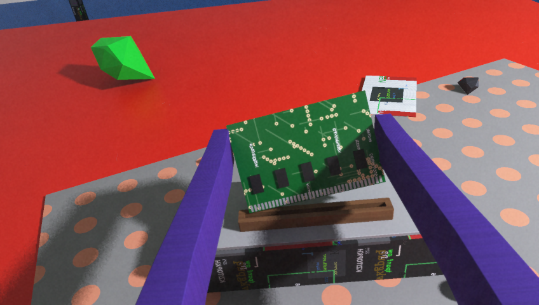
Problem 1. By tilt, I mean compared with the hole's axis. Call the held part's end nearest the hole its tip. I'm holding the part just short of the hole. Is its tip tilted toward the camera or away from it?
Toward the camera.

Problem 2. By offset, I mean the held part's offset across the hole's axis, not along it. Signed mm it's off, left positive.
-1 mm

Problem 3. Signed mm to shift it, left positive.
1 mm

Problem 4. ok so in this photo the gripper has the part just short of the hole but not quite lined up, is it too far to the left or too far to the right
too far to the right

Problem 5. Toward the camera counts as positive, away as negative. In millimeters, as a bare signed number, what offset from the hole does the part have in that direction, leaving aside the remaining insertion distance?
-3

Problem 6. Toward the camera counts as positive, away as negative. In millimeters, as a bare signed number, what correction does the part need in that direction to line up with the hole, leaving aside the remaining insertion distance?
3

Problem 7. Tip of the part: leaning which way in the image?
Right

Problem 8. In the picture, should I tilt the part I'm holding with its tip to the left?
Yes

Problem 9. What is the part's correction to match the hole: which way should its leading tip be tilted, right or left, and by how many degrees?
Left, 11 degrees
